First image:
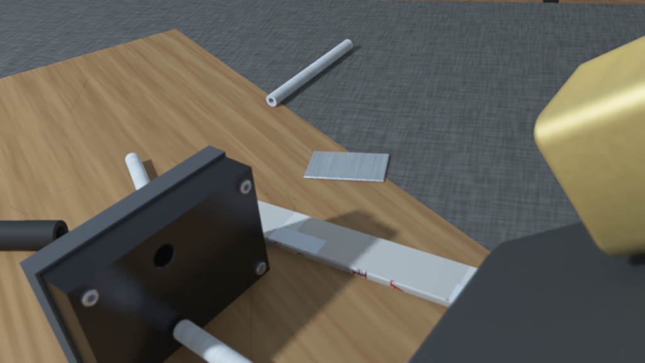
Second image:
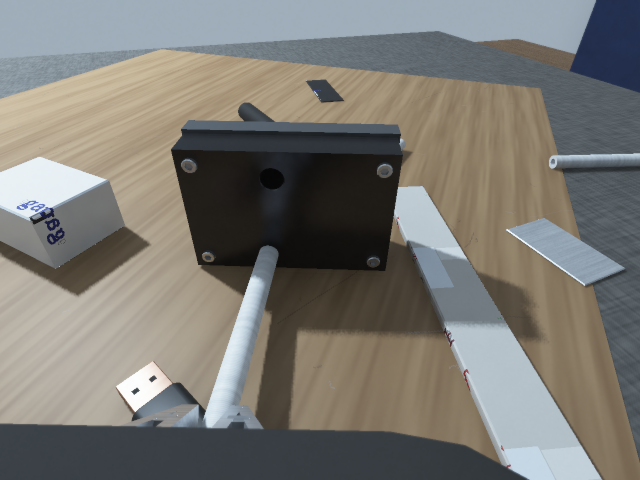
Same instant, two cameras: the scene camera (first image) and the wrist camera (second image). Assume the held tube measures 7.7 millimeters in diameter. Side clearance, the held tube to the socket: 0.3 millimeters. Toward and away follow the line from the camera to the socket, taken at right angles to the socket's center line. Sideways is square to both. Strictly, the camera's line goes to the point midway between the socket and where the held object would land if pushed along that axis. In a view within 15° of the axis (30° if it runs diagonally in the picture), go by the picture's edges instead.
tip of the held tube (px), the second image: (268, 253)
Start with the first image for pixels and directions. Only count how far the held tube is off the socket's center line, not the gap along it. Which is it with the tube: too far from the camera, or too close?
Too far from the camera, 27.0 mm.
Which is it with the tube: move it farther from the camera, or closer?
Move it closer to the camera, 27.0 mm.
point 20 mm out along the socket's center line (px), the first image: (205, 279)
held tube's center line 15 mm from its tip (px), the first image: (209, 348)
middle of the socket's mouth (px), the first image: (164, 256)
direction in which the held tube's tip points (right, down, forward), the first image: [-0.76, -0.27, 0.59]
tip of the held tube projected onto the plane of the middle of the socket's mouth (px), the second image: (269, 250)
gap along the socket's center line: 2.0 mm
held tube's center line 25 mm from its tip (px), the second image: (255, 297)
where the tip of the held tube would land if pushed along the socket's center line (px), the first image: (178, 327)
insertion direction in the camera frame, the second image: [0.04, -0.60, 0.80]
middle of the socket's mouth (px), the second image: (271, 179)
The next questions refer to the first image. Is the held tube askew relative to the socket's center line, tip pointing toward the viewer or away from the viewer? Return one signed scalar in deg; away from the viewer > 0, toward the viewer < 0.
4
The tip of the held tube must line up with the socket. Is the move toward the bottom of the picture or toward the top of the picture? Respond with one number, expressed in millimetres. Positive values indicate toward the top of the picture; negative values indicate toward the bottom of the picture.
17.6
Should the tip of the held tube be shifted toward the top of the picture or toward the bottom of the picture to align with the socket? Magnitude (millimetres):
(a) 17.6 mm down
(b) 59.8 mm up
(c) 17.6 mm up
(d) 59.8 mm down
c
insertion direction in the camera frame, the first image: [-0.78, -0.30, 0.55]
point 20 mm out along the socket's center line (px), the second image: (262, 211)
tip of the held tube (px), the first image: (182, 329)
